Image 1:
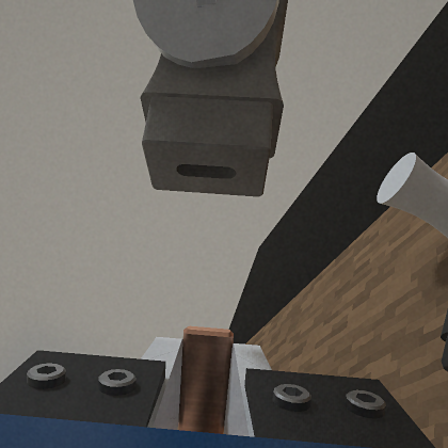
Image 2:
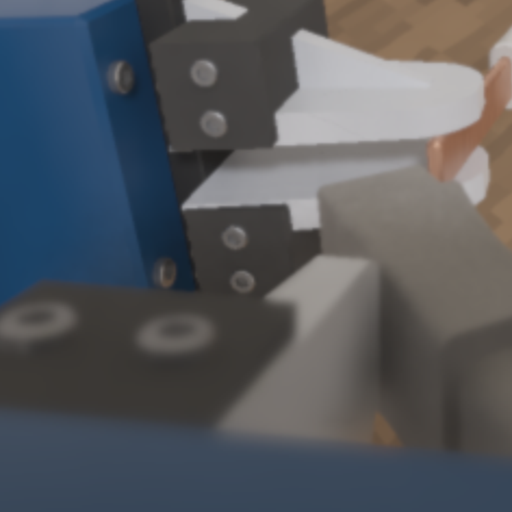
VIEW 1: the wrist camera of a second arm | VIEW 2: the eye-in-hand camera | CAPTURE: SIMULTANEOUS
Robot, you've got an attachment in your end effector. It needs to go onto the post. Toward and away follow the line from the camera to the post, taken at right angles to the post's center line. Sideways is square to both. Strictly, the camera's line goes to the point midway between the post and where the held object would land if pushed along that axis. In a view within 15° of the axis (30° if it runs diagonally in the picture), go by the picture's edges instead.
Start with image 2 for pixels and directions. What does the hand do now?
Swing the attachment's tail end 33.9° left and 29.6° away from the camera, pivoting on its leading end. Twist it 3.0° counterclockwise, as seen from its tail end. Move the attachment 3.6 mm away from the camera. Then push it straight on.
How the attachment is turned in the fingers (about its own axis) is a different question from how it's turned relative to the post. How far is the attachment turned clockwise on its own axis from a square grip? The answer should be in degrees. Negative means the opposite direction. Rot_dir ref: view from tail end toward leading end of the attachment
-3.8
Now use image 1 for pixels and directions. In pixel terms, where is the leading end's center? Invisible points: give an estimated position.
(206, 171)
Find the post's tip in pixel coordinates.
(208, 329)
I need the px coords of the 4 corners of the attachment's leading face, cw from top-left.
(140, 140), (271, 148), (262, 198), (152, 190)
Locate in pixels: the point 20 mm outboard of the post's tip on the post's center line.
(217, 225)
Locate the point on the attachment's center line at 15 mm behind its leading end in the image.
(214, 105)
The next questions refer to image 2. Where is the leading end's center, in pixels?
(375, 249)
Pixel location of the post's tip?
(434, 170)
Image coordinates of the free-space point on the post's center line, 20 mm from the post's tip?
(385, 232)
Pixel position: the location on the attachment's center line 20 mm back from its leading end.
(445, 335)
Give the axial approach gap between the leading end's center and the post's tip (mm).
28.6
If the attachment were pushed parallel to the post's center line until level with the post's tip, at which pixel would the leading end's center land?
(448, 155)
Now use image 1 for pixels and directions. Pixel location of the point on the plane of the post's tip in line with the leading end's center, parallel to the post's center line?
(196, 321)
